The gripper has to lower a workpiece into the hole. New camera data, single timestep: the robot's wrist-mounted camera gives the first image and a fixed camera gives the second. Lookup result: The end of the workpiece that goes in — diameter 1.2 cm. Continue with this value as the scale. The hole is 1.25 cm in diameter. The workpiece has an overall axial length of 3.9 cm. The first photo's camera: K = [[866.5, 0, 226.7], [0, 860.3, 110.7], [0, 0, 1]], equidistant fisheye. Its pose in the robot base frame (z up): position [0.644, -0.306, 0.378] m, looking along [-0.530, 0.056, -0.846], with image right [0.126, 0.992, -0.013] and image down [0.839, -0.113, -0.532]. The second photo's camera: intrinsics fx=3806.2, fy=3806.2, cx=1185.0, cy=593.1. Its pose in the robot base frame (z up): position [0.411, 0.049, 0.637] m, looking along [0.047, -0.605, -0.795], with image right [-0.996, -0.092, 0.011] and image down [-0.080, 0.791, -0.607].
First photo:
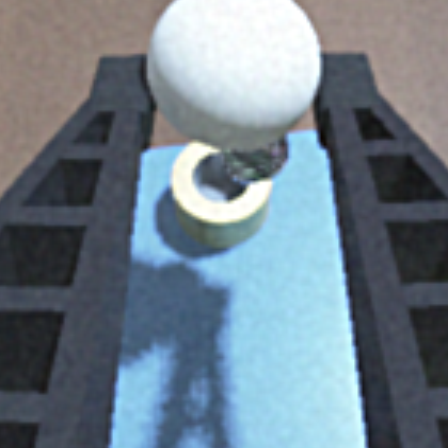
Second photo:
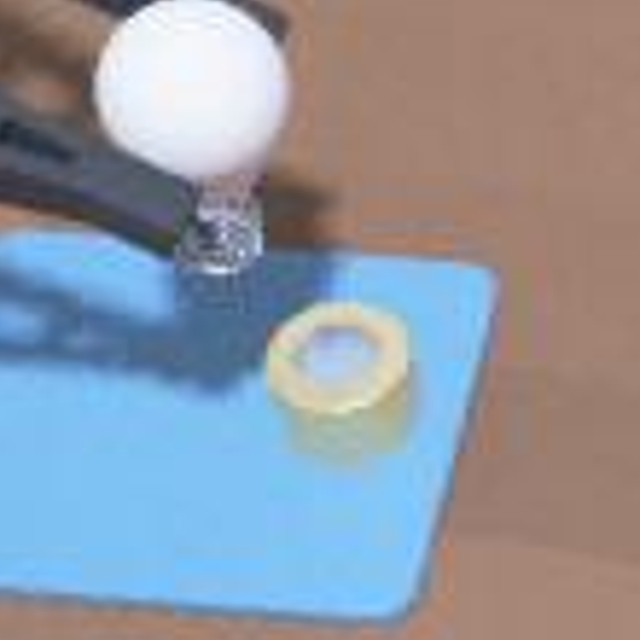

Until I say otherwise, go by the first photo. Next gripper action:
Tilt the workpiece's tail end 8° to the right, pivoting on its bottom. Move the workpiece 6.5 mm to the left and 9.9 mm further from the camera. Then push it straight in.
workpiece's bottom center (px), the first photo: (256, 155)
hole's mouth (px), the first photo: (221, 176)
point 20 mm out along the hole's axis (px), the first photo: (219, 126)
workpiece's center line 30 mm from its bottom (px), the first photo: (230, 53)
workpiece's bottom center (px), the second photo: (220, 249)
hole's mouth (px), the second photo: (337, 354)
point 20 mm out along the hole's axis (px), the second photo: (313, 260)
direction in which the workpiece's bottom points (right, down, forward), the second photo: [-0.05, 0.71, 0.71]
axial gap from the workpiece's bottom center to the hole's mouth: 26.7 mm
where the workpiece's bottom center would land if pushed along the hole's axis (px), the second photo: (256, 375)
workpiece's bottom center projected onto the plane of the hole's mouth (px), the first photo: (254, 220)
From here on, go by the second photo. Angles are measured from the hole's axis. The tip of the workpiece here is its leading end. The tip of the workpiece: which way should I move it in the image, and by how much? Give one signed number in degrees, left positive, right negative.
-5°
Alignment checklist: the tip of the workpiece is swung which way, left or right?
left
